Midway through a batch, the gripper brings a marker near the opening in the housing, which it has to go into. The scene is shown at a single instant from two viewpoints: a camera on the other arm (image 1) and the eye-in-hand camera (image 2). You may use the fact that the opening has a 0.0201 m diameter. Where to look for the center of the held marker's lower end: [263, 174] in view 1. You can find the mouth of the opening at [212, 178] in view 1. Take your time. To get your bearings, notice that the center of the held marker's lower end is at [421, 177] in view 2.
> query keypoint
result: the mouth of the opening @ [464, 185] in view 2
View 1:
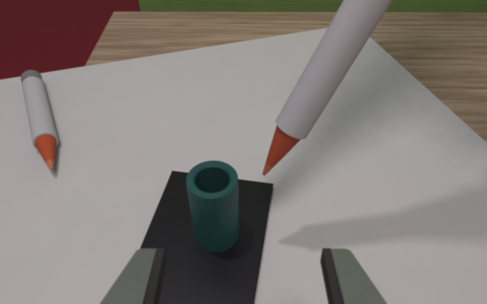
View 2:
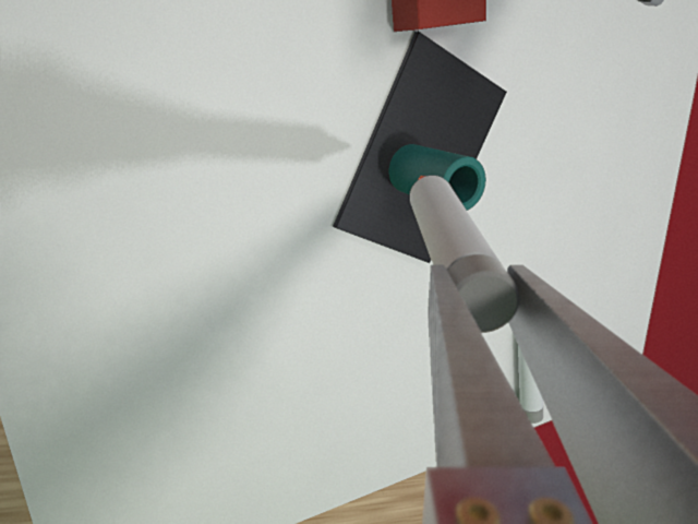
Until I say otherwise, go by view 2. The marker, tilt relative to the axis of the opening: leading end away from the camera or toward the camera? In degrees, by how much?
Away, 25°
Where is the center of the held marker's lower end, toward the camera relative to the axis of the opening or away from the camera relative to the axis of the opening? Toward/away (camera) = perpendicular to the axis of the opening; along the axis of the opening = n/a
Toward
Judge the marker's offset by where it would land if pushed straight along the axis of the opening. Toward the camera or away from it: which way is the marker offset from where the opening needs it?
Toward
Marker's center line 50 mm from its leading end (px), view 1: [306, 102]
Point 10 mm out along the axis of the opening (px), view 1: [211, 166]
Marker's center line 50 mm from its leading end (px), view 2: [436, 207]
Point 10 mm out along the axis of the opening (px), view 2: [476, 188]
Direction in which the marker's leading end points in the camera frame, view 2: [0.00, -0.39, 0.92]
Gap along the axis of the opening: 1.6 mm
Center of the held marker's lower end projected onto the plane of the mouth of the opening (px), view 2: [419, 177]
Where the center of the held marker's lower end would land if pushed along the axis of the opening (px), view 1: [263, 176]
